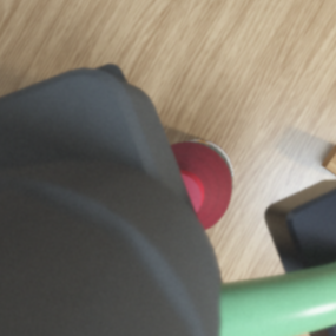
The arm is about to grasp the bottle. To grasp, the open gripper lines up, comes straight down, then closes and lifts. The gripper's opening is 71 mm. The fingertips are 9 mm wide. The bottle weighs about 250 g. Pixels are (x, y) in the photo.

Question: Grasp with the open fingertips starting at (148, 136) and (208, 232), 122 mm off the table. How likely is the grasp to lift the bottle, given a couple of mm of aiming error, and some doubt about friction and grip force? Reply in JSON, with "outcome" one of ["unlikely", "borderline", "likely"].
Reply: {"outcome": "likely"}
